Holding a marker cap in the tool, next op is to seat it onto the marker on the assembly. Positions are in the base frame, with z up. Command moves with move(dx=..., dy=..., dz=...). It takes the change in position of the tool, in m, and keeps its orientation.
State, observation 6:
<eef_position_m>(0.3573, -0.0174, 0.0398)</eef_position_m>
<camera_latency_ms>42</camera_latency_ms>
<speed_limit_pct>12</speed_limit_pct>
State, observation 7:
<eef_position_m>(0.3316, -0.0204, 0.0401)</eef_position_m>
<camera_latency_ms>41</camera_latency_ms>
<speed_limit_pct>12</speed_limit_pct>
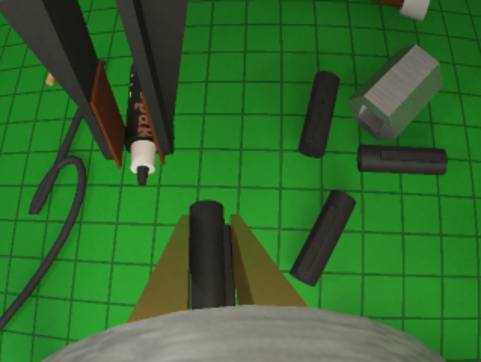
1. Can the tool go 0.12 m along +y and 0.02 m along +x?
move(dx=0.0200, dy=0.1200, dz=0.0000)

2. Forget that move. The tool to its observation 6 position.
move(dx=0.0257, dy=0.0030, dz=-0.0003)

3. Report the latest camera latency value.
41 ms
